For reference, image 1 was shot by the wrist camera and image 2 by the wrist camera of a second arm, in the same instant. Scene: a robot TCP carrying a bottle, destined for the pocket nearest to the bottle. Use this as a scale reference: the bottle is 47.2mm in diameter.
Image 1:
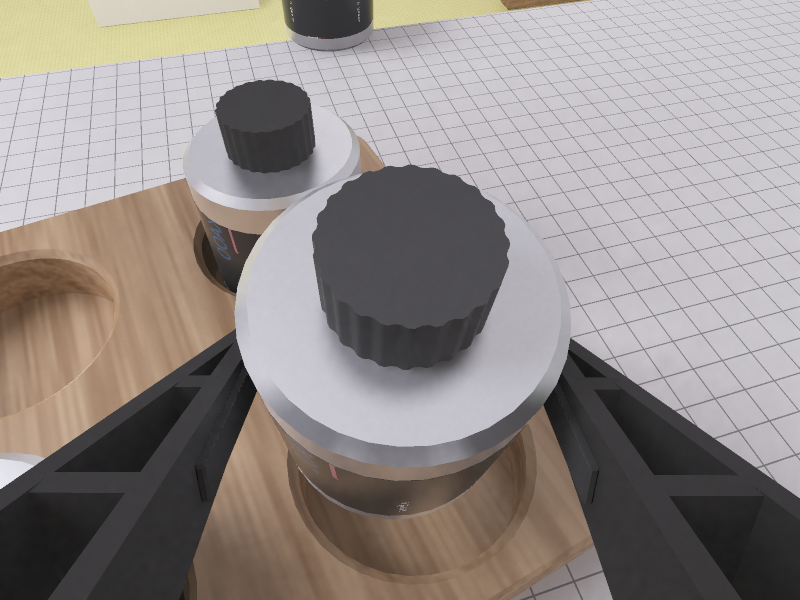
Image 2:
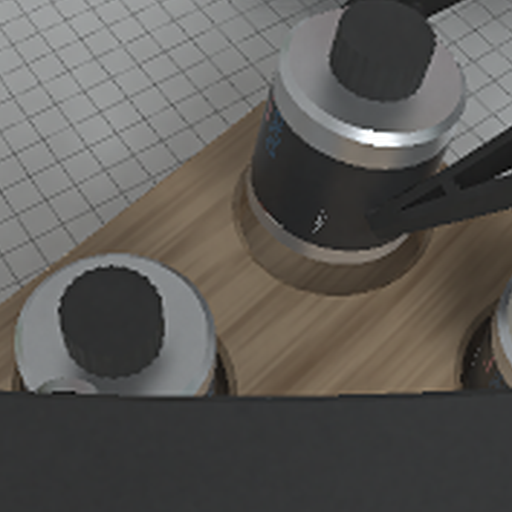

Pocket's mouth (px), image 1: [412, 447]
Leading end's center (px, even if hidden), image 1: [392, 405]
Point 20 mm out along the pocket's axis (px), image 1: [415, 408]
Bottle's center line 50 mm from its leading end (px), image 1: [405, 292]
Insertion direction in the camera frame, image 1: [-0.01, 0.62, 0.79]
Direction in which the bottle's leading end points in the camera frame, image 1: [-0.05, 0.48, 0.87]
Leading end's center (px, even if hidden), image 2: [331, 197]
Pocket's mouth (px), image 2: [334, 208]
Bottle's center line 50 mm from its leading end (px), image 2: [375, 69]
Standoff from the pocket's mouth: 13.5 mm
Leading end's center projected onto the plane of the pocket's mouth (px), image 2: [327, 224]
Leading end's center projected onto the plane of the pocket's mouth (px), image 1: [392, 432]

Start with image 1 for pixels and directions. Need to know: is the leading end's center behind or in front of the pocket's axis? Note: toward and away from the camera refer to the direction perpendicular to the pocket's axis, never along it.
Behind

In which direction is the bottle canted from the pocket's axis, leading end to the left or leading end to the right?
Left

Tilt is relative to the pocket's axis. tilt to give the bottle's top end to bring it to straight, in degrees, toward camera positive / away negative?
-9°

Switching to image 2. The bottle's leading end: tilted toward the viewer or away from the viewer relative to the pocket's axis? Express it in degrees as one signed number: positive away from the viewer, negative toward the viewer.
-6
